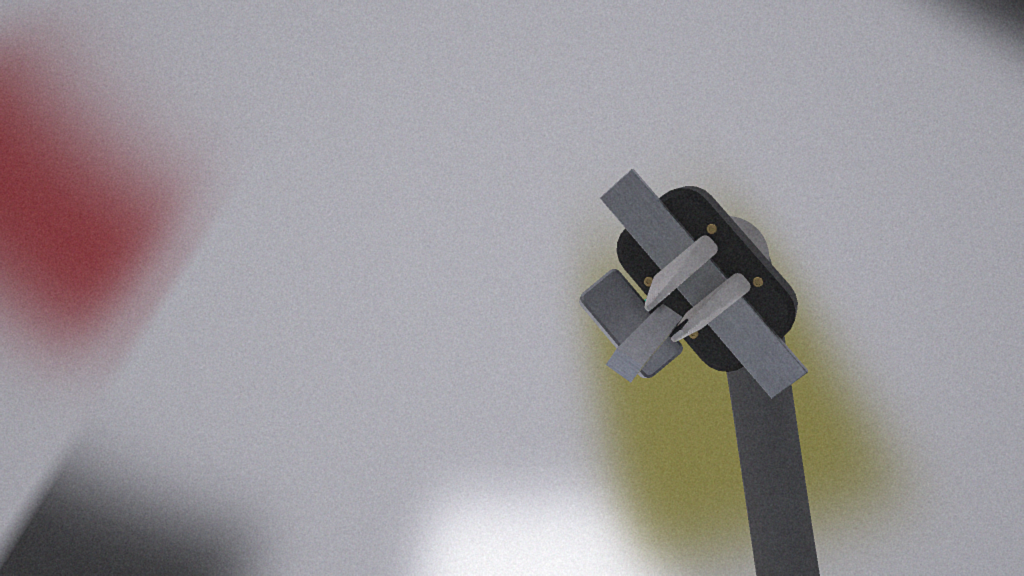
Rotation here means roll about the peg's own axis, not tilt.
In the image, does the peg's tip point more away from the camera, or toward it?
Toward
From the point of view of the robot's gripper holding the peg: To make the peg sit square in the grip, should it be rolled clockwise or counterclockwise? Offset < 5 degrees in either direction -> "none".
Counterclockwise
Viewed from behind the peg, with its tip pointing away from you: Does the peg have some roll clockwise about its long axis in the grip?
Yes
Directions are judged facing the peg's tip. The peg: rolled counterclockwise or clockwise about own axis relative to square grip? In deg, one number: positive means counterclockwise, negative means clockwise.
15
